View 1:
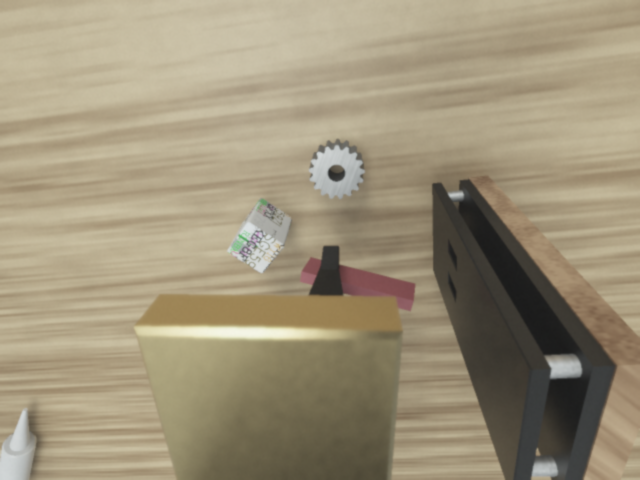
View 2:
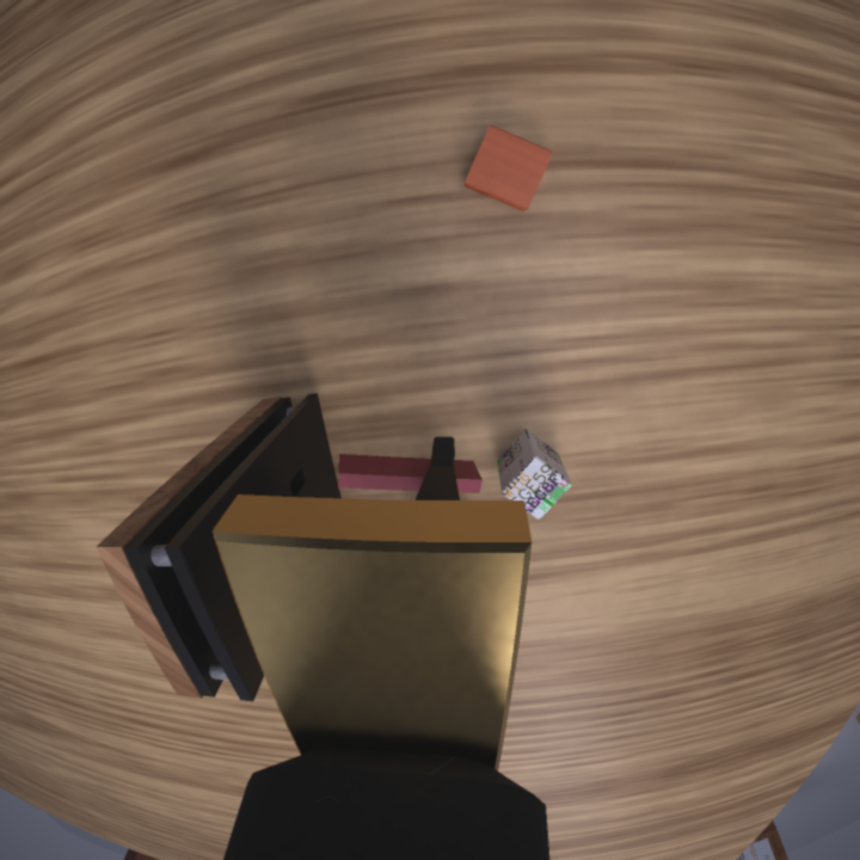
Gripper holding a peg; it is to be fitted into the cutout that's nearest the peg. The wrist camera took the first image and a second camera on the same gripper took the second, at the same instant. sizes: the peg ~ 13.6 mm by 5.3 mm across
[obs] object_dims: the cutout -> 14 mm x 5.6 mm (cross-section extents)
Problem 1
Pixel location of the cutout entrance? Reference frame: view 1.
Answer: (451, 286)
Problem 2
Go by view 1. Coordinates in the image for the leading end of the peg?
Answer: (413, 297)
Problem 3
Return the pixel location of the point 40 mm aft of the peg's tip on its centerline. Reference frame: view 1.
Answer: (321, 273)
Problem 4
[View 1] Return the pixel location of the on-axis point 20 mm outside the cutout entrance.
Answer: (401, 290)
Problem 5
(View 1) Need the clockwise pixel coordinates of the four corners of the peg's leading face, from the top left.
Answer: (415, 283), (413, 300), (410, 311), (412, 293)
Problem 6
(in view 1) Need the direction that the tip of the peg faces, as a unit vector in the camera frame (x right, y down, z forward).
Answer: [0.95, 0.23, -0.19]
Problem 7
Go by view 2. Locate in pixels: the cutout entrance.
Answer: (298, 482)
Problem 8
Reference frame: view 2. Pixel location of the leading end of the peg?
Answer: (338, 470)
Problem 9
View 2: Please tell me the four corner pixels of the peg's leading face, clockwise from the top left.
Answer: (339, 453), (338, 473), (338, 487), (338, 467)
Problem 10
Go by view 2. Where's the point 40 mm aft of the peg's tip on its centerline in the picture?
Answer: (456, 475)
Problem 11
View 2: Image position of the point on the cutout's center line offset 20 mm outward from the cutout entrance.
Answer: (353, 477)
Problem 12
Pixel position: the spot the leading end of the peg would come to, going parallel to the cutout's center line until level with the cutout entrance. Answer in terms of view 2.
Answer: (295, 474)
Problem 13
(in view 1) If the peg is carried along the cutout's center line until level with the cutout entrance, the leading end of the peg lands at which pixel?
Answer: (452, 294)
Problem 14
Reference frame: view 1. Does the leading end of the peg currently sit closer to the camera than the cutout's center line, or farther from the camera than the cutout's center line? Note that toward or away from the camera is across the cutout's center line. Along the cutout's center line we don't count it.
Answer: farther
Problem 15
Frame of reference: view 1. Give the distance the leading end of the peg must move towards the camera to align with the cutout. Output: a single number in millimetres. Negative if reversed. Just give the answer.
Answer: 2
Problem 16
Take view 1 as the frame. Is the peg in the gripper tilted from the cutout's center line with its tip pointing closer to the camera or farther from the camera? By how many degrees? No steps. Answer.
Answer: closer, 1°
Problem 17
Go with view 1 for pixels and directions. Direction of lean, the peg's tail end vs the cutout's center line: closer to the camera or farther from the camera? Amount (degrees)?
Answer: farther, 1°
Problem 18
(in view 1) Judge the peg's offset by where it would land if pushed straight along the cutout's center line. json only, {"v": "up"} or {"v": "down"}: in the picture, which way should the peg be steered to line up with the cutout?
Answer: {"v": "up"}
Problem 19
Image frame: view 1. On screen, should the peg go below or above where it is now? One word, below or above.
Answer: above
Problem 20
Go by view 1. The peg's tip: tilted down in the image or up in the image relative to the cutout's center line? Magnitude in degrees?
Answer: down, 19°
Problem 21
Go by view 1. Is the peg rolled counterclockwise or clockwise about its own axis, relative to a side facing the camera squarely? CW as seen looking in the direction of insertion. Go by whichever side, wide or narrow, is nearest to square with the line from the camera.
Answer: clockwise
